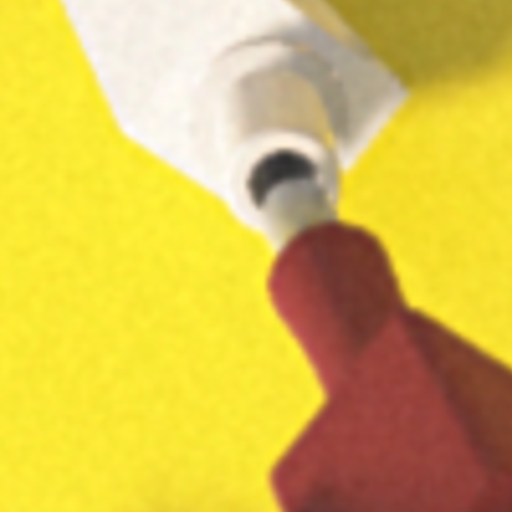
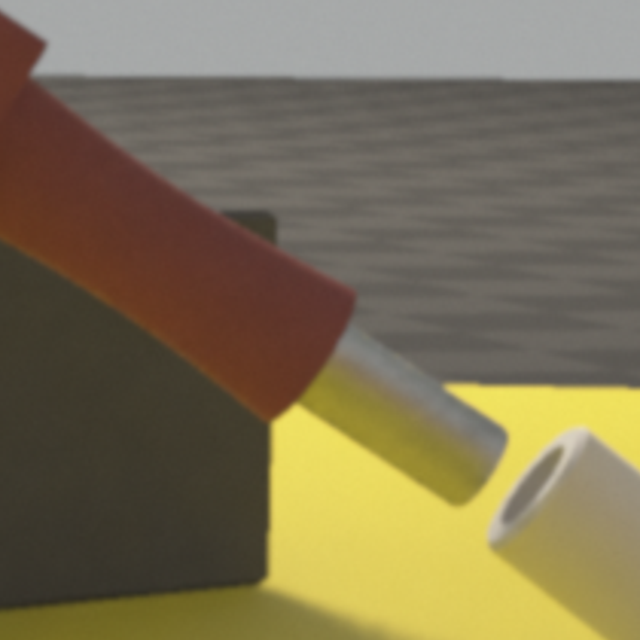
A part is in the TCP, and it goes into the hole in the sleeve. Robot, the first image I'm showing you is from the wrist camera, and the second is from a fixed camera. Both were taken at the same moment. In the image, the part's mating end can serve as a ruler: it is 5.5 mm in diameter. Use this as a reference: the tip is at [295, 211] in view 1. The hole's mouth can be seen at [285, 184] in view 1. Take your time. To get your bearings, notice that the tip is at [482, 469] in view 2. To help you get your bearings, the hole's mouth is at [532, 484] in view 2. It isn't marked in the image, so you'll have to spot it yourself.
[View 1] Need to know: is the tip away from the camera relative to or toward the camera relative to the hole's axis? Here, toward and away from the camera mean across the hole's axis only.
away
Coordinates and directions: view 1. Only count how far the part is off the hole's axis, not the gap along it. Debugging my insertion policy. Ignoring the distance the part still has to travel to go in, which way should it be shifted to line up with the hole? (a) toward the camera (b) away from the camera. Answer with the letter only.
a
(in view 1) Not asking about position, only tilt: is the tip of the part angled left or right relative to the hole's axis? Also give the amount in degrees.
left, 6°
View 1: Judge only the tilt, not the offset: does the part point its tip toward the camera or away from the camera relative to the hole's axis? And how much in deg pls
toward, 1°
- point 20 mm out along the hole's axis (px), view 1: [312, 299]
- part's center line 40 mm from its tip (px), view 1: [432, 476]
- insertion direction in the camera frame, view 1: [-0.23, -0.49, 0.84]
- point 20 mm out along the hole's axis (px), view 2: [262, 272]
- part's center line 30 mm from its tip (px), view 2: [52, 185]
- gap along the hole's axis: 2.8 mm
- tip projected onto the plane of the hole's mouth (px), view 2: [519, 498]
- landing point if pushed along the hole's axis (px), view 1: [292, 197]
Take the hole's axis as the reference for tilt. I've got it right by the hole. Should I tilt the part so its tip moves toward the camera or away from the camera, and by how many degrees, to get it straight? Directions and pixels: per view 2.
Tip toward the camera, 4°
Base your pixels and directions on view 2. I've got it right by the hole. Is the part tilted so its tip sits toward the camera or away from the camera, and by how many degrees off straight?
Tip away from the camera, 4°
